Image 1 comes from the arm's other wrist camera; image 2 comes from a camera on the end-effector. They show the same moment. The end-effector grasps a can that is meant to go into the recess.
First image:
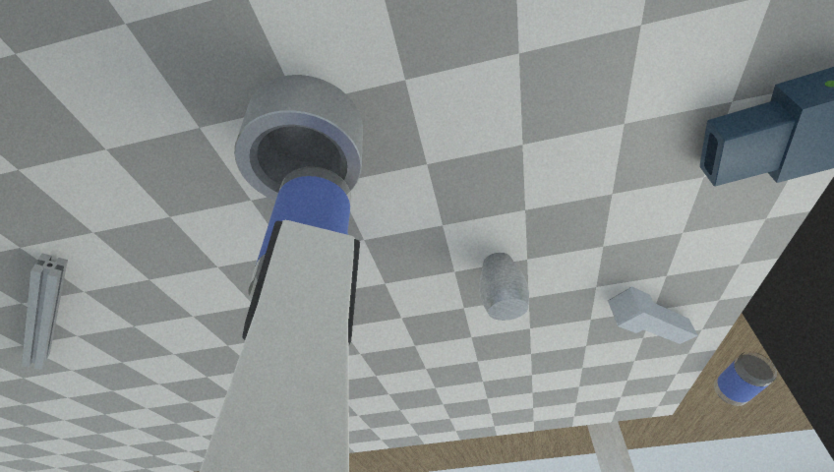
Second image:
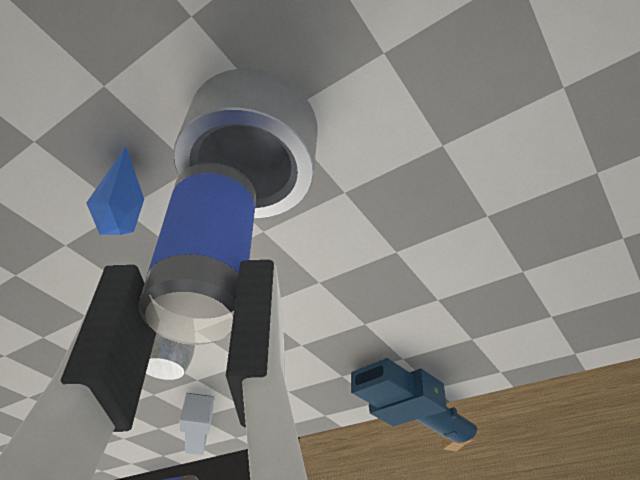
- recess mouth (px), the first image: [299, 164]
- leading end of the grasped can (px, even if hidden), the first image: [316, 191]
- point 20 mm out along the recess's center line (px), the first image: [291, 208]
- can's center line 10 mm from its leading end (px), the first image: [312, 210]
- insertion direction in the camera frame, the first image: [-0.05, -0.75, 0.66]
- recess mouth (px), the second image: [243, 169]
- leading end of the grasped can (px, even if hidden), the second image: [216, 191]
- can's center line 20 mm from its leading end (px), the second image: [206, 237]
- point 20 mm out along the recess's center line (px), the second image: [232, 218]
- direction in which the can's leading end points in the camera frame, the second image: [-0.02, -0.69, 0.72]
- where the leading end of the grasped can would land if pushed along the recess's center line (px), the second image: [216, 189]
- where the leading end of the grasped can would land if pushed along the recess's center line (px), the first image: [317, 189]

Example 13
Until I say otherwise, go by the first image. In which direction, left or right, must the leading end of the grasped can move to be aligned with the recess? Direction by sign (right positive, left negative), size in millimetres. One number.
-7.0

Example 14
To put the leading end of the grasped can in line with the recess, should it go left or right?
left

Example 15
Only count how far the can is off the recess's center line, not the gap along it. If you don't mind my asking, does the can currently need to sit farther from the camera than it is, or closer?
closer

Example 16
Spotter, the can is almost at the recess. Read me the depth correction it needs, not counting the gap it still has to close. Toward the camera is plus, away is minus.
+9.9 mm

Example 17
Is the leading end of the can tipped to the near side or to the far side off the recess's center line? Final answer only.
far side

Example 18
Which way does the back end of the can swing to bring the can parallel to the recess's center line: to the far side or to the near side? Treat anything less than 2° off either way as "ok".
far side

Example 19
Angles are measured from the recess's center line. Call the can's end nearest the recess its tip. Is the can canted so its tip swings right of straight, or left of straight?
Right

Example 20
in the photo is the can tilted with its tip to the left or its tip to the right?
right

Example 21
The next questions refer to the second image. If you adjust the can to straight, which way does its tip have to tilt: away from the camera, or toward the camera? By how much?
Toward the camera, 5 degrees

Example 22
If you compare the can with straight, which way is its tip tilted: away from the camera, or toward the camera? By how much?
Away from the camera, 5 degrees
